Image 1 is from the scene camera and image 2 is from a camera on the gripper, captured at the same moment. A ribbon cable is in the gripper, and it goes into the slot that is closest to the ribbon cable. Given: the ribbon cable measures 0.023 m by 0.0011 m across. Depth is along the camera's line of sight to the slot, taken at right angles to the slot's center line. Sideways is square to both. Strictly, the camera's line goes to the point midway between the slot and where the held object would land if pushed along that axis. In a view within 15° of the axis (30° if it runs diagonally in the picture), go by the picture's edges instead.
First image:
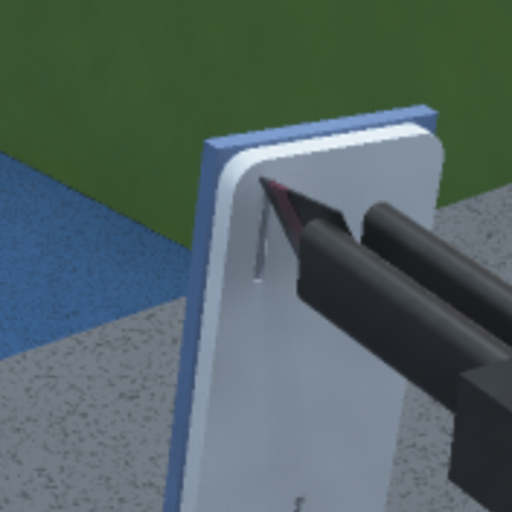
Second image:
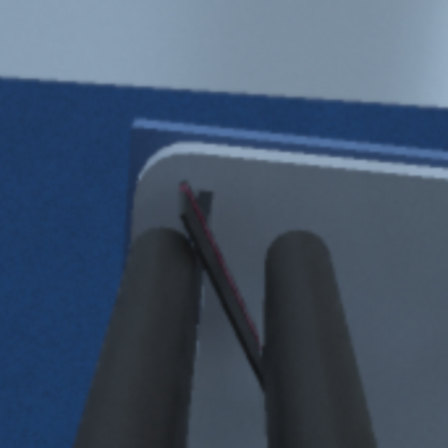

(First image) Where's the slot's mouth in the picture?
(263, 231)
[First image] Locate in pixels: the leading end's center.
(279, 217)
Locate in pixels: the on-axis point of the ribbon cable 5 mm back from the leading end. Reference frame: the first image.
(293, 223)
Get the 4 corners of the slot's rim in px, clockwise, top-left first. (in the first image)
(266, 181), (273, 180), (261, 280), (254, 281)
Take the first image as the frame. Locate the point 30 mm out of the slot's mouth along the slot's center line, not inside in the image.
(342, 288)
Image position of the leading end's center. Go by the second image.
(218, 257)
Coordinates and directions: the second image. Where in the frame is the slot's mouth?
(196, 275)
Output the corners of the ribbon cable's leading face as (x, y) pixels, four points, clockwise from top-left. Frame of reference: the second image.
(179, 182), (186, 179), (257, 329), (250, 332)
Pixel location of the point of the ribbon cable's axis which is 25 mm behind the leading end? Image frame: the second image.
(224, 299)
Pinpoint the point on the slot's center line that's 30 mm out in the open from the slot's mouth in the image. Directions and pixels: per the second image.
(187, 364)
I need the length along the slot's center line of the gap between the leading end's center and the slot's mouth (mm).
1 mm
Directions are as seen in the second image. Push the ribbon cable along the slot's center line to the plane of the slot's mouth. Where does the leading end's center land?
(219, 253)
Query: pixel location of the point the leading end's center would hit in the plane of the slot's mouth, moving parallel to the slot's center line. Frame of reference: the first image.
(276, 215)
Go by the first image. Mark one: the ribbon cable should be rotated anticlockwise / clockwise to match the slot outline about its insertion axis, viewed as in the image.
clockwise
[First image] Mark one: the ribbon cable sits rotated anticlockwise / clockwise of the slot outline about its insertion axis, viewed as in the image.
anticlockwise
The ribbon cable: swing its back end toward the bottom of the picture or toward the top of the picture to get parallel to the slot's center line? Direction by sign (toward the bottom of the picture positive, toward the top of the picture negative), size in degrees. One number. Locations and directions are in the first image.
7.1
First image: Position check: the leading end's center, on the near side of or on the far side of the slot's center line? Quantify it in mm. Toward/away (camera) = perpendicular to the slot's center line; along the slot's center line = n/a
0 mm
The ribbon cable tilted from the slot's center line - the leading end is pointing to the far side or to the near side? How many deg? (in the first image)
Far side, 3.2°
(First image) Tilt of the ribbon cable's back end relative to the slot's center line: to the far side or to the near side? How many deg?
Near side, 3.2°
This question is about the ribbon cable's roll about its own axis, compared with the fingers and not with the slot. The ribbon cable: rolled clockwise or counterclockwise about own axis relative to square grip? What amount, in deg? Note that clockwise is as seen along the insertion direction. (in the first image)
Counterclockwise, 25.6°
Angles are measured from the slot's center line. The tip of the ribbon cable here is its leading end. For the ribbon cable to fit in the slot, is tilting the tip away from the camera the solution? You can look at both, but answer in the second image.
No
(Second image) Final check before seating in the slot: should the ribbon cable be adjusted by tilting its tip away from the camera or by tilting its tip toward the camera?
It should be adjusted by tilting its tip 7.5° toward the camera.
